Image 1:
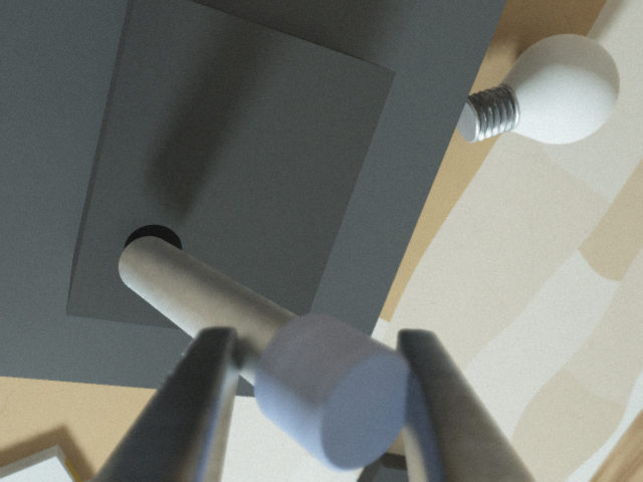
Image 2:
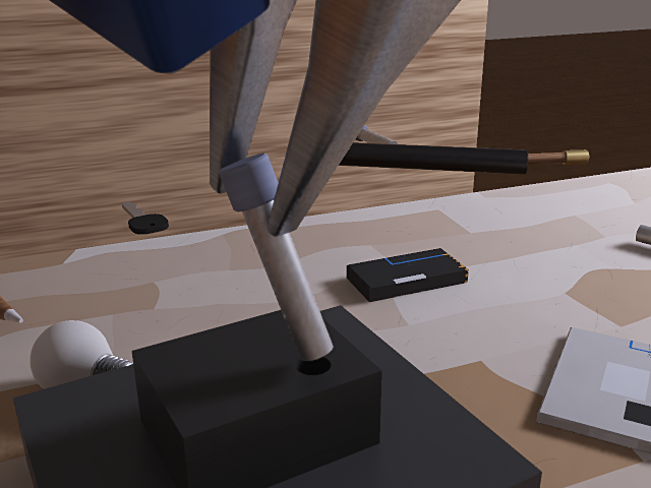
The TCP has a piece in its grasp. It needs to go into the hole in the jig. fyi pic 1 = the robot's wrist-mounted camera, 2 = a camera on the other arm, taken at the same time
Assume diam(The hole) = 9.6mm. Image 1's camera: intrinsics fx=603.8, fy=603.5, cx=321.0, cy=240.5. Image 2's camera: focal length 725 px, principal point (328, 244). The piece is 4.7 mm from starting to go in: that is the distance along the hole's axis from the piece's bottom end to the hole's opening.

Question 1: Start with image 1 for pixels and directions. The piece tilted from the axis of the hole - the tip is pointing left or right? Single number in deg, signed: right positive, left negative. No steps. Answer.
-20
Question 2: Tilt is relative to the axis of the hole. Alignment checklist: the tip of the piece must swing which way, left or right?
right
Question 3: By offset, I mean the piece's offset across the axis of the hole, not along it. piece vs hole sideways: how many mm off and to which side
1.3 mm, left
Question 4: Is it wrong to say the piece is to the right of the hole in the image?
Yes
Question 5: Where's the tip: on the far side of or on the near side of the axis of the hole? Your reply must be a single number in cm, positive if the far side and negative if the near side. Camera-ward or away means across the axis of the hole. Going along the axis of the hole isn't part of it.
0.00
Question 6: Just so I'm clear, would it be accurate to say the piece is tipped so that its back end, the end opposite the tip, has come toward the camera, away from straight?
Yes
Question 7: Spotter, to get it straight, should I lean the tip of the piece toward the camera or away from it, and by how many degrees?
Toward the camera, 6°
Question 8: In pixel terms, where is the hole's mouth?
(153, 250)
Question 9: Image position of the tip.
(146, 263)
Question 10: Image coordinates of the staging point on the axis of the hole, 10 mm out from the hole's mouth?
(157, 277)
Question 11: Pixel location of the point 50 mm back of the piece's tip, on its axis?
(345, 396)
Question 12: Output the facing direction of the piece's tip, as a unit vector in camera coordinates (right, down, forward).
[-0.61, -0.24, 0.75]
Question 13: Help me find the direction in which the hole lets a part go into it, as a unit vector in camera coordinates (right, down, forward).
[-0.30, -0.40, 0.86]
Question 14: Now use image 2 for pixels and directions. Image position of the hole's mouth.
(313, 365)
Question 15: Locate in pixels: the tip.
(316, 352)
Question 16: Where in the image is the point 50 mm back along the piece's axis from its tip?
(247, 174)
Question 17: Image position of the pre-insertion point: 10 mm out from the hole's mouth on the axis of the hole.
(312, 332)
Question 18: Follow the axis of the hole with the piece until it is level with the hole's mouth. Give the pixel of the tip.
(316, 367)
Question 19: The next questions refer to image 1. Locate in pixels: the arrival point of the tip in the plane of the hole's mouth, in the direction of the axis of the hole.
(145, 251)
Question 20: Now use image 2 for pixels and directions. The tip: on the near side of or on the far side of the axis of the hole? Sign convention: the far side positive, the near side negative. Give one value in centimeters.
-0.09
